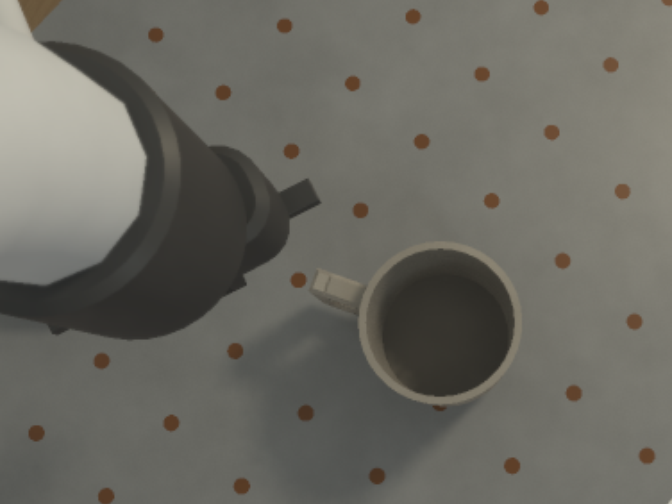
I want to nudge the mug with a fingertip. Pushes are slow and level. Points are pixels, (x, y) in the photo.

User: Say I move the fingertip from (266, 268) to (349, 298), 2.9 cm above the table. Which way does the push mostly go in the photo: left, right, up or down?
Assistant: right

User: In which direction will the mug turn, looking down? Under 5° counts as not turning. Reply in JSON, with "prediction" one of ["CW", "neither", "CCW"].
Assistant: {"prediction": "neither"}
